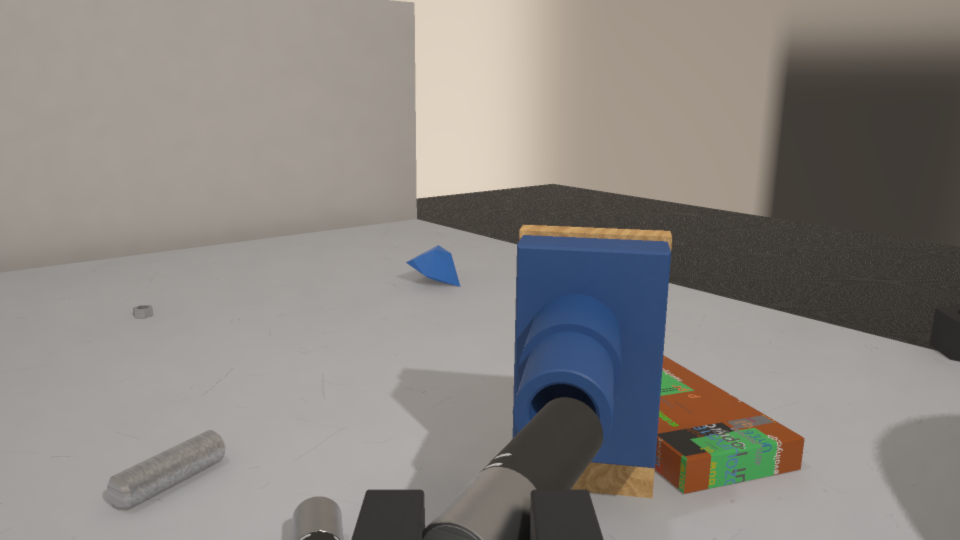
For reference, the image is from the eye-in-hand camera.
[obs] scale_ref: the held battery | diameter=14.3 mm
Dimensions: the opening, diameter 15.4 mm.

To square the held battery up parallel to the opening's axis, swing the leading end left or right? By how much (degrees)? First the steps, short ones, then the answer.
Leading end at [570, 428]
30 mm back along its center line: [511, 499]
If it were straight, that would be at [560, 506]
The difference has a component of 50.0 px left
At about 5.83 px/mm, that's 50.0 / 5.83 = 8.6 mm
Its rear end leans asin(8.6 / 30) = 17° that way, so its leading end points right
Final answer: 17° left
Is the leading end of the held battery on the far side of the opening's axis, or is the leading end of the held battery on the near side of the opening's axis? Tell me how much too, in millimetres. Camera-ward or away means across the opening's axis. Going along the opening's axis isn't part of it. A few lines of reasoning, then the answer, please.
Leading end at [570, 428], opening at [562, 416]
Gap along the axis ≈ 11.4 mm
Pushed straight in, it lands at [573, 406]
Its miss has a component of 12.4 px to the near side
Scale that way ≈ 4.11 px/mm
Offset = 12.4 / 4.11 = 3.0 mm
Final answer: 3.0 mm to the near side
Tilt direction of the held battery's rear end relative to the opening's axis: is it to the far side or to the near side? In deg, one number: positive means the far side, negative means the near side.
3
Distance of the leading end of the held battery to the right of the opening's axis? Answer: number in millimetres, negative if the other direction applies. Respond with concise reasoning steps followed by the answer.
Leading end at [570, 428], opening at [562, 416]
Gap along the axis ≈ 11.4 mm
Pushed straight in, it lands at [573, 406]
Its miss has a component of 10.1 px right
Scale that way ≈ 4.51 px/mm
Offset = 10.1 / 4.51 = 2.2 mm
Final answer: 2.2
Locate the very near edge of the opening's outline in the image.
[566, 385]
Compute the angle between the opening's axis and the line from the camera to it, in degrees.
25
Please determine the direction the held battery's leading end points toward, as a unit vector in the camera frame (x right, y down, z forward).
[0.45, -0.23, 0.86]
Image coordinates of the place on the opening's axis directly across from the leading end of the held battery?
[558, 439]
